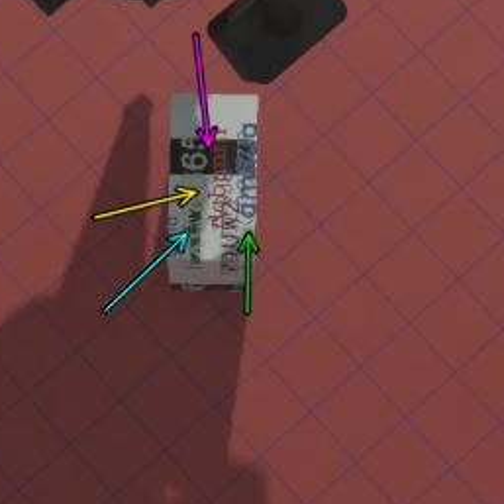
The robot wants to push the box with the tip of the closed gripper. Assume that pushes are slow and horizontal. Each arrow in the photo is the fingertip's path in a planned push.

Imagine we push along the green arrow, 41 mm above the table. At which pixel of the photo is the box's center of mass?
[212, 196]

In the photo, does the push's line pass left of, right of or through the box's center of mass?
Right of it

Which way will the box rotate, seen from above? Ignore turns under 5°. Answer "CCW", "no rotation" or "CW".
CCW
